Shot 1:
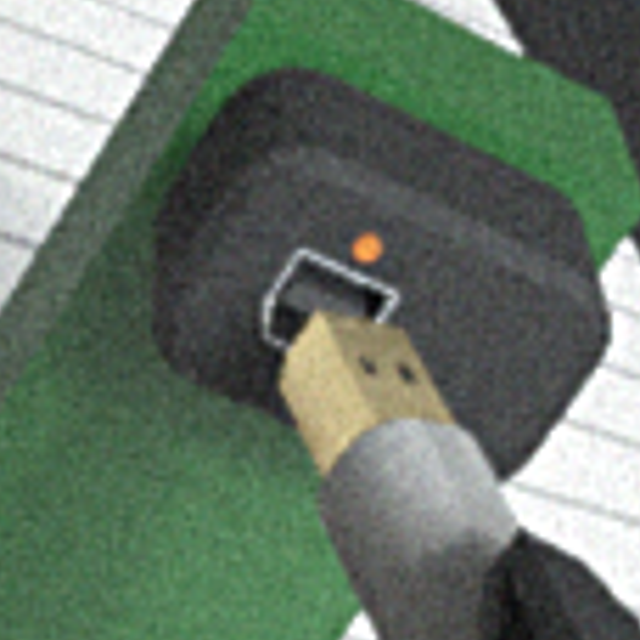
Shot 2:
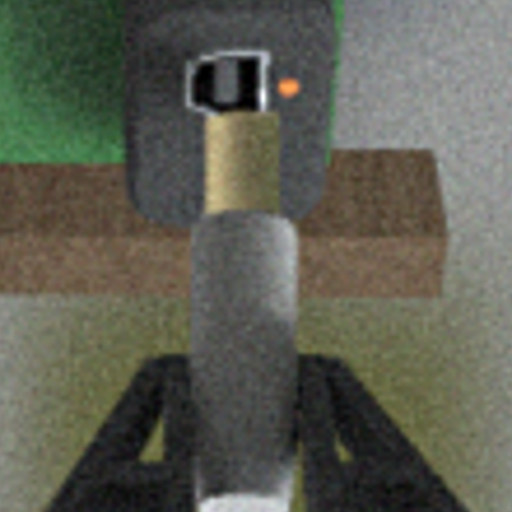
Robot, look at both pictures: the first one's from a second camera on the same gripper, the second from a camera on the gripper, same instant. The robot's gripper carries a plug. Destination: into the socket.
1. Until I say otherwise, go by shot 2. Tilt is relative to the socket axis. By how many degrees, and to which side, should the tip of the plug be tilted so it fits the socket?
2° to the left

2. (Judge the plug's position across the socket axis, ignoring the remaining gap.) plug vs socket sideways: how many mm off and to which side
1.4 mm, right

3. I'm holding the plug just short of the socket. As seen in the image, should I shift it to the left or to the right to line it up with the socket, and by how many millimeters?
To the left, 1.4 mm

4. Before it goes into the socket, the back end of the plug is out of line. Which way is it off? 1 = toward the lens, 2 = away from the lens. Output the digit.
2

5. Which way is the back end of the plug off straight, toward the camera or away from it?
Away from the camera, by 20°.
